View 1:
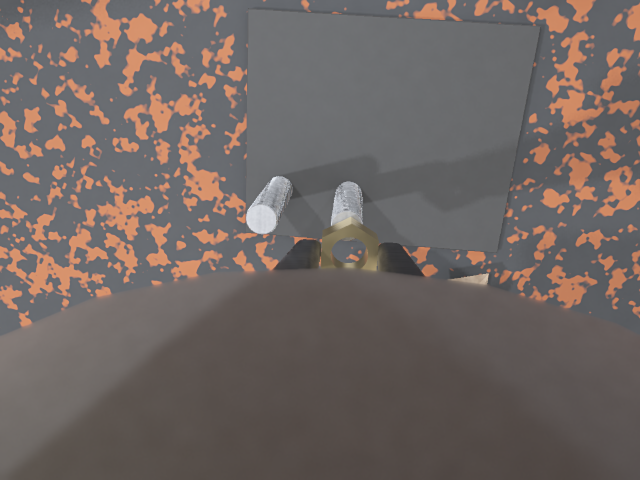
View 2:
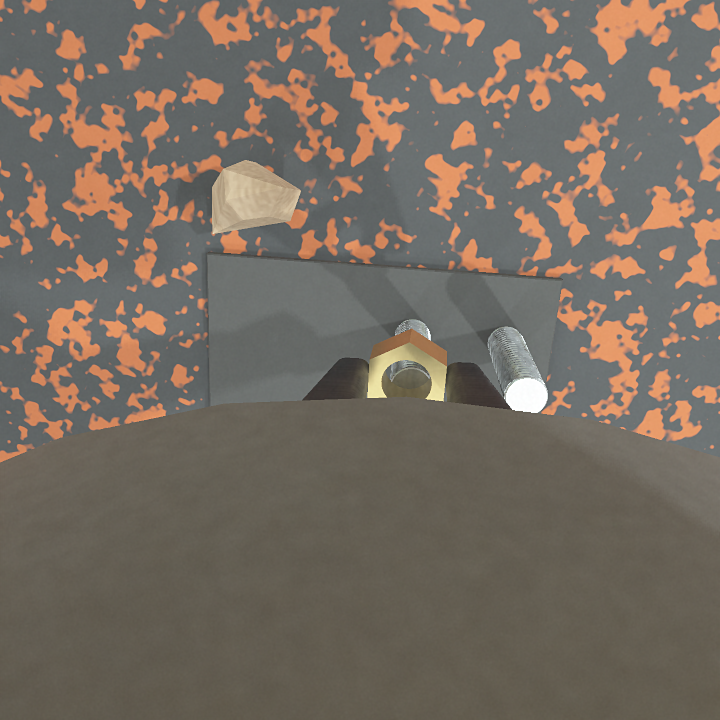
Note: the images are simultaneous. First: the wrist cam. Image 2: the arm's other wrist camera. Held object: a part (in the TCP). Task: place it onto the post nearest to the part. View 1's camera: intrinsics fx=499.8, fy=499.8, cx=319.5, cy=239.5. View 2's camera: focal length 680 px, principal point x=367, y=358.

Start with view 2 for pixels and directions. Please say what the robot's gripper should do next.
Tilt the part's back end 3° to the right and 3° toward the viewer, pivoting on its leading end. Move the part 1 mm to the right and 6 mm away from the viewer. Then push it straight on.
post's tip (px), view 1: x=346, y=226
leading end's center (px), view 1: x=348, y=246
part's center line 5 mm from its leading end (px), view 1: x=348, y=251
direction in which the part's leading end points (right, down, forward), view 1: [0.02, -0.28, 0.96]
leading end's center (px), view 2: x=408, y=367
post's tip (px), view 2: x=411, y=387
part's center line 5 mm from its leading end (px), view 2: x=407, y=376
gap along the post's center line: 2 mm
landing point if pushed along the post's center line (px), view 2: x=408, y=364
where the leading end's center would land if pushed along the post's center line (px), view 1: x=348, y=244

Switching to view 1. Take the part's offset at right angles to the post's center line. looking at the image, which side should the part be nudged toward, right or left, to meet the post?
left
